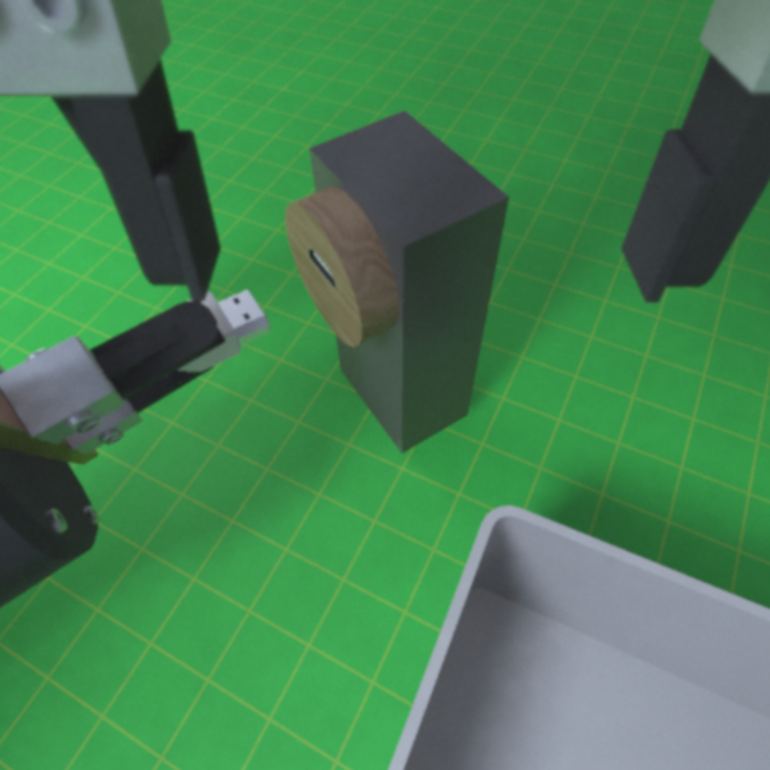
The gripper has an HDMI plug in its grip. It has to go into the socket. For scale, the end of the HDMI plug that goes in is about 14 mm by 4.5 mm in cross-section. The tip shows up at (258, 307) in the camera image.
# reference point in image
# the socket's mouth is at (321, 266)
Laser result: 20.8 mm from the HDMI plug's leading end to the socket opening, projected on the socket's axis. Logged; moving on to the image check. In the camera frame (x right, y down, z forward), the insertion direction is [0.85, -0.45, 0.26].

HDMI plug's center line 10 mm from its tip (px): (222, 323)
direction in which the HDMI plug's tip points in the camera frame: [0.85, -0.43, 0.30]
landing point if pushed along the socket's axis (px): (328, 275)

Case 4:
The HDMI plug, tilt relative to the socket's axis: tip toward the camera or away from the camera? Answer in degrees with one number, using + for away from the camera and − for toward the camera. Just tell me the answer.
2

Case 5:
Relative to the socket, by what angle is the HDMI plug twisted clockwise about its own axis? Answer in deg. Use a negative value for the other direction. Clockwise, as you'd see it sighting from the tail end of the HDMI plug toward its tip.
1

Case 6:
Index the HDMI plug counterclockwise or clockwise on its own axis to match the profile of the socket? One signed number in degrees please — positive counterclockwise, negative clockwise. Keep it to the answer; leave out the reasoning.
1
